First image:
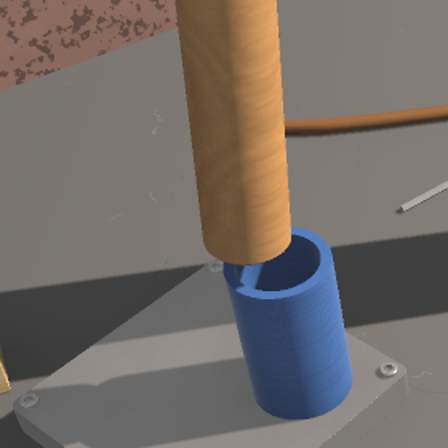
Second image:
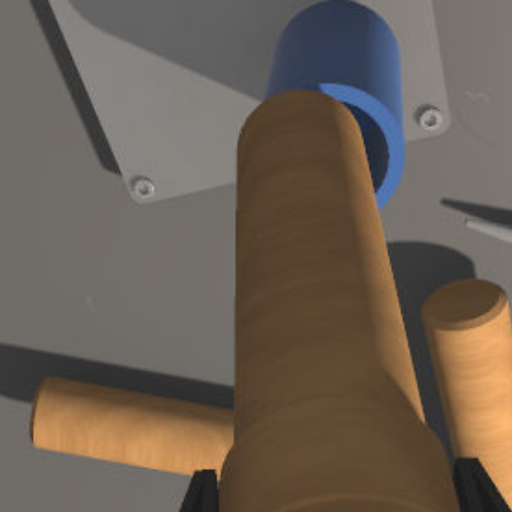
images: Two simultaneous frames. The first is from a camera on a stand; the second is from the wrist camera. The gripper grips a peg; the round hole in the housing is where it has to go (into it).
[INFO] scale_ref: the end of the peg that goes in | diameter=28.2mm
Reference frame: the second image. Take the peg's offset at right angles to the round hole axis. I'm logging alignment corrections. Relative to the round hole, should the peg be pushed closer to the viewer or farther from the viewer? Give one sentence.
It should be pushed farther from the viewer.

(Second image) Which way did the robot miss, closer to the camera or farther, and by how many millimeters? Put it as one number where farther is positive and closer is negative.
-6 mm

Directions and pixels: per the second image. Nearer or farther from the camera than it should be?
nearer

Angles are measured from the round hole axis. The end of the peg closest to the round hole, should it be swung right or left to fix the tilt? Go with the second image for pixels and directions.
It should be swung right.

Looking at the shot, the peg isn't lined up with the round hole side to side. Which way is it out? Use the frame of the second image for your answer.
Left

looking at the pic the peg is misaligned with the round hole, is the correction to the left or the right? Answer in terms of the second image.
to the right
